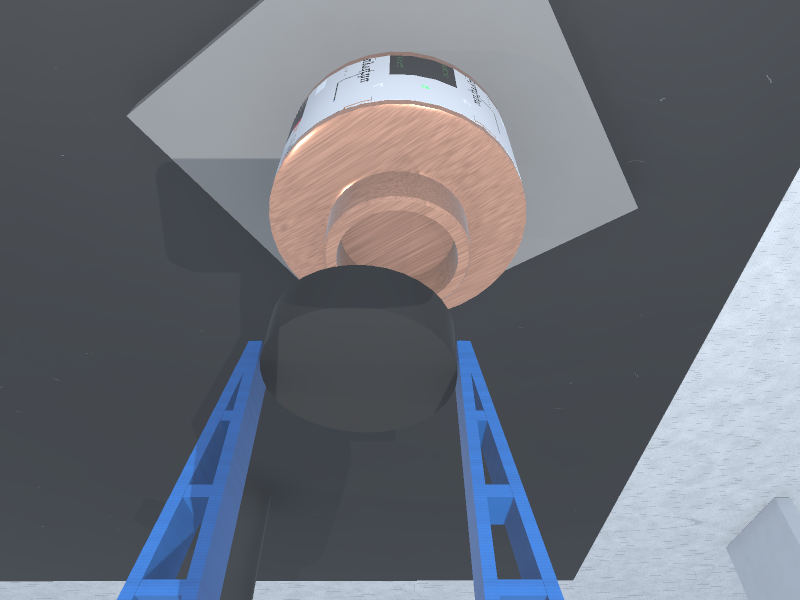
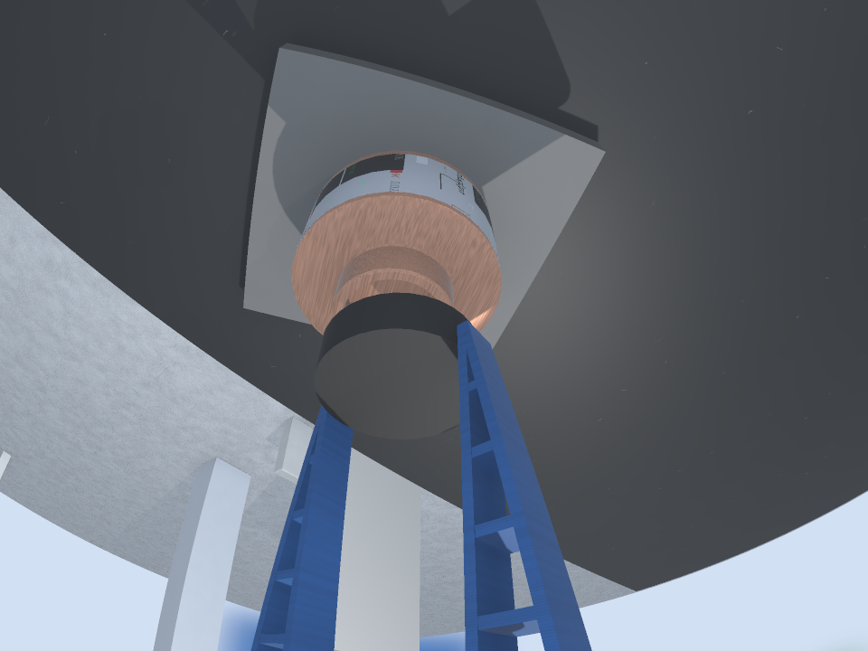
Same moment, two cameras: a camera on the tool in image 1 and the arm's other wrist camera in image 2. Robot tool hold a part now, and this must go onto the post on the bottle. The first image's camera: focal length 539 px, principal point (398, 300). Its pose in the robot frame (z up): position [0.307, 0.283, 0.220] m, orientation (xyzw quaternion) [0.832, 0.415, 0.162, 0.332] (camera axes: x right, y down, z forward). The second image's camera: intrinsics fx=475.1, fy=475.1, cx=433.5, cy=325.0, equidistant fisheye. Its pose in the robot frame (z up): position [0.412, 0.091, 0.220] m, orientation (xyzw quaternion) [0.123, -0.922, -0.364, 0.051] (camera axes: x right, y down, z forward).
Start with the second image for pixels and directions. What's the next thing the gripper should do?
Move the part 3.8 mm to the left and 10.2 mm away from the viewer. Then guide it straight on.
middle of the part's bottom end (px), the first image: (363, 334)
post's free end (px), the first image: (397, 261)
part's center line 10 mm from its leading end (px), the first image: (360, 360)
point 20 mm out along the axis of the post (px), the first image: (396, 304)
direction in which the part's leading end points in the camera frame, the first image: [0.03, -0.69, 0.73]
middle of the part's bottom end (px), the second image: (400, 354)
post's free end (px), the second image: (392, 319)
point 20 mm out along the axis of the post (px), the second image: (389, 357)
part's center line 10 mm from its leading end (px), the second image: (399, 377)
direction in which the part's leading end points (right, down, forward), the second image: [-0.02, -0.67, 0.74]
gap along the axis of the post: 27.9 mm
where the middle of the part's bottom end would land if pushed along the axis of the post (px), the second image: (404, 300)
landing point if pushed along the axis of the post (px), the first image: (367, 272)
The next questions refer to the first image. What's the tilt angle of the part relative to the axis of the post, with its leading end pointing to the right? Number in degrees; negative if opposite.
1
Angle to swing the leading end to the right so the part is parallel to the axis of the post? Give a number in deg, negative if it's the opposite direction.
-1
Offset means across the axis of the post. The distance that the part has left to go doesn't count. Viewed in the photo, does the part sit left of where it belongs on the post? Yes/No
Yes
